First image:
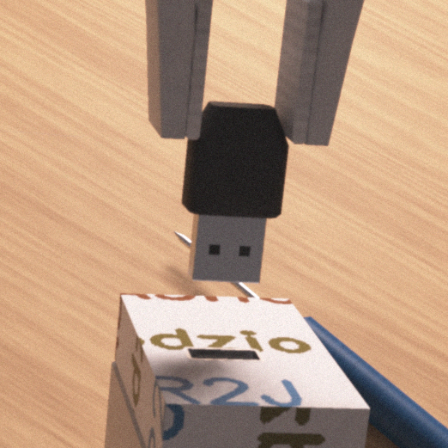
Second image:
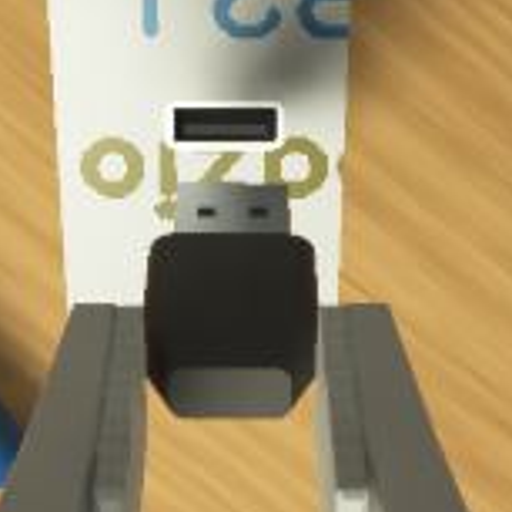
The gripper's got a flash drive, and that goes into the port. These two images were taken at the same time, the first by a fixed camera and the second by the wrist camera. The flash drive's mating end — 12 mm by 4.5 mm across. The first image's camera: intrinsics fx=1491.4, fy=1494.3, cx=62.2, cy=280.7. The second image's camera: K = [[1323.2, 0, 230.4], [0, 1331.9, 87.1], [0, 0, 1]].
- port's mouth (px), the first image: (223, 354)
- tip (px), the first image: (223, 279)
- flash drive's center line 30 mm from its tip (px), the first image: (241, 107)
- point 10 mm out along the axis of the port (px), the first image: (229, 300)
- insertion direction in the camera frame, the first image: [-0.07, 0.95, 0.31]
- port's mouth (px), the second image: (224, 125)
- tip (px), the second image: (233, 198)
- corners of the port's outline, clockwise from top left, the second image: (171, 107), (277, 107), (276, 143), (172, 143)
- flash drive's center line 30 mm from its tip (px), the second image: (229, 391)
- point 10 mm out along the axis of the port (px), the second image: (224, 168)
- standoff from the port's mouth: 13 mm
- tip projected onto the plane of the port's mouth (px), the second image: (233, 140)
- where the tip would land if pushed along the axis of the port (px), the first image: (215, 350)

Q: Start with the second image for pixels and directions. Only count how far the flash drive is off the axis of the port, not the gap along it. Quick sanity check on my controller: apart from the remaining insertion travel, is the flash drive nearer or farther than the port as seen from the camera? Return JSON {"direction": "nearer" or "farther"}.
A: {"direction": "farther"}

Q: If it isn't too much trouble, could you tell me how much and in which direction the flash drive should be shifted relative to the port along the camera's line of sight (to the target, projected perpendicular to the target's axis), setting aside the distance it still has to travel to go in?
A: 2 mm toward the camera

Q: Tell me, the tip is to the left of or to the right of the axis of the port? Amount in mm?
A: right, 1 mm

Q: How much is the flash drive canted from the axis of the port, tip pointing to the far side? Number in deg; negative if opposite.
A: -3
